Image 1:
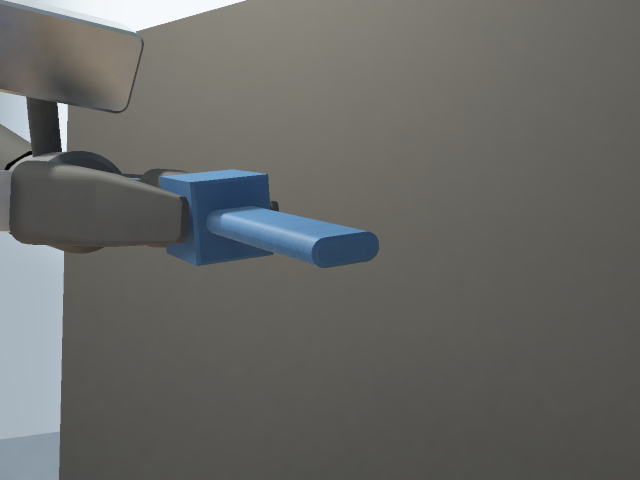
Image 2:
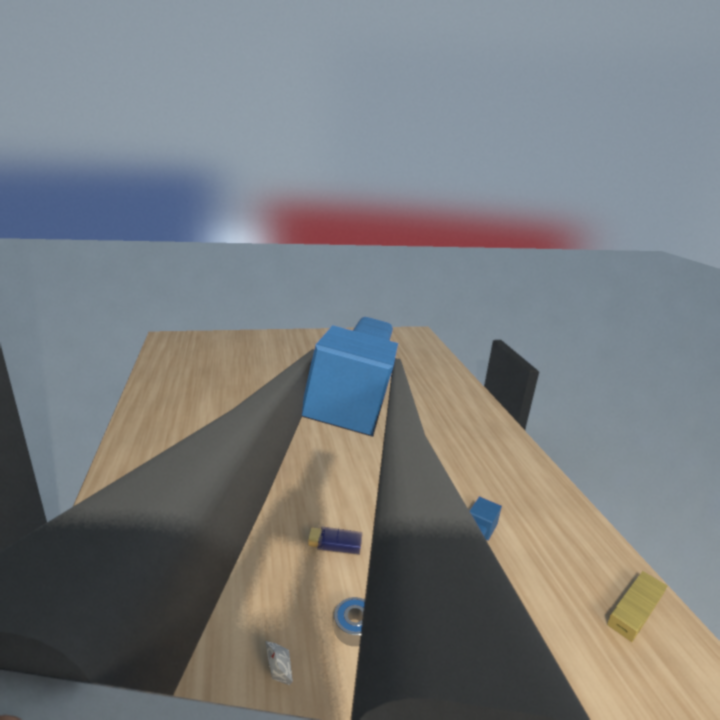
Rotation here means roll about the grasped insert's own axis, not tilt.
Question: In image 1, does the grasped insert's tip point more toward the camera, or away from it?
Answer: Toward
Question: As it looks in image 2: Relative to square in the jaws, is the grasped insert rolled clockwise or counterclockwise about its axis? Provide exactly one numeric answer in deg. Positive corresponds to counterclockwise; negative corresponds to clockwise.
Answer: -9
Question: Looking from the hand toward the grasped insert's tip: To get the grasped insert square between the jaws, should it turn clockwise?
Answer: No
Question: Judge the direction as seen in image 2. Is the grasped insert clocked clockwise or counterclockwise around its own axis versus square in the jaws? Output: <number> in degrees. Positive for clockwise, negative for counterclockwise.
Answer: 9
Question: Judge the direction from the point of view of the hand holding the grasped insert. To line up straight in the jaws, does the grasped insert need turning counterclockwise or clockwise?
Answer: Counterclockwise
